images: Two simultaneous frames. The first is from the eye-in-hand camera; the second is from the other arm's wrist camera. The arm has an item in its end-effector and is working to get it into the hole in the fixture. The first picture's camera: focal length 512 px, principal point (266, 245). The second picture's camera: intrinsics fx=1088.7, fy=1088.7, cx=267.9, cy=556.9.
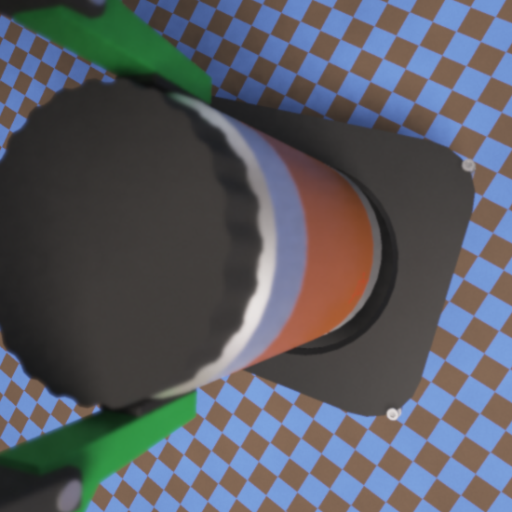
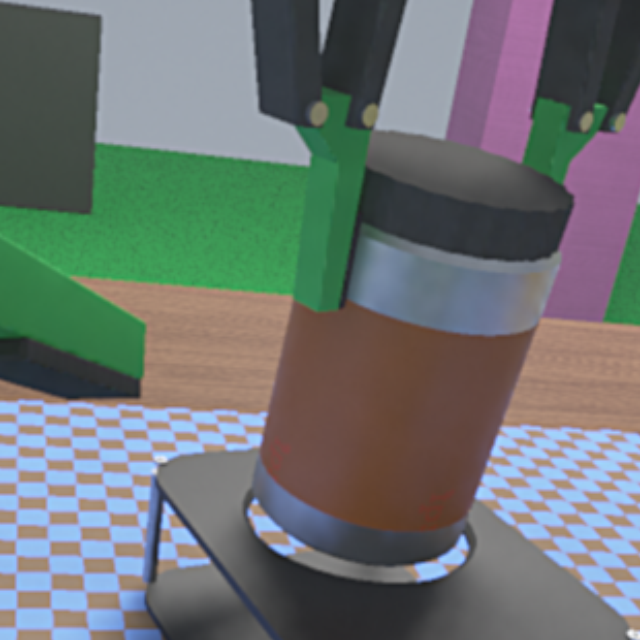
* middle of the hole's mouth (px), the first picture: (299, 258)
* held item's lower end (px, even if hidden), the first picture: (294, 249)
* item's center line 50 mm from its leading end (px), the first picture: (224, 247)
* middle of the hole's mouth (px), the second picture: (359, 519)
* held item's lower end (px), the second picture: (355, 508)
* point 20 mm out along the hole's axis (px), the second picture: (371, 459)
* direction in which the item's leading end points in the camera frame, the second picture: [-0.20, 0.81, 0.55]
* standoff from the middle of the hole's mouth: 0.0049 m
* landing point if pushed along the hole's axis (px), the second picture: (353, 522)
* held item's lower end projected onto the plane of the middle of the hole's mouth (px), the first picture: (298, 249)
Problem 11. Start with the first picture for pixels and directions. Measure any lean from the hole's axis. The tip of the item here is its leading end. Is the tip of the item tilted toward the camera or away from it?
toward
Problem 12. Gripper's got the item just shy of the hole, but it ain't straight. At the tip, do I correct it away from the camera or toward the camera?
Away
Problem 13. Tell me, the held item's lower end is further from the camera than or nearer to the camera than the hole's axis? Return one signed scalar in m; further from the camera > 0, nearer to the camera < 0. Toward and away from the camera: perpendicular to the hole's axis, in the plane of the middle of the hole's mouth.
+0.0005
